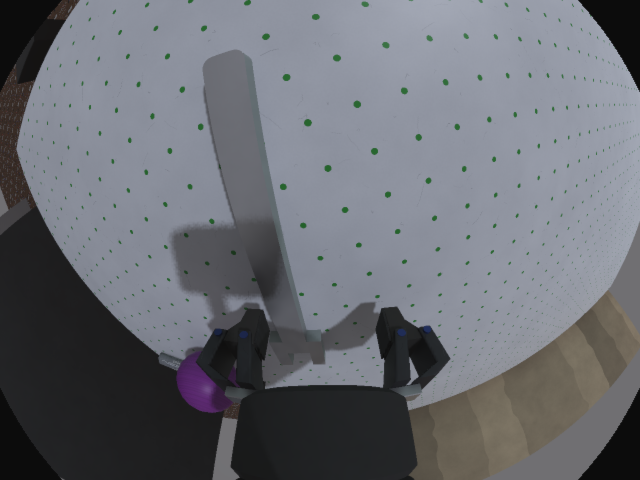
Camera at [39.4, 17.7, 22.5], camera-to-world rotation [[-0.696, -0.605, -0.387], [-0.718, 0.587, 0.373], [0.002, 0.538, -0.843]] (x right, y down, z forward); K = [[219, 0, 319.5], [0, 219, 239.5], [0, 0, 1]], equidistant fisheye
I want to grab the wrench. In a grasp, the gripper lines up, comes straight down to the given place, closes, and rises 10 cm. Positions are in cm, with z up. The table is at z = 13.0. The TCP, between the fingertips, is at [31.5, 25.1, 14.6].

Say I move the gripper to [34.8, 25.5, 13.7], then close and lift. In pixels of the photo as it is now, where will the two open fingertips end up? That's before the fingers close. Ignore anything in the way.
[222, 284] and [336, 285]

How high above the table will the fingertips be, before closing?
0.7 cm

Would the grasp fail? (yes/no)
no
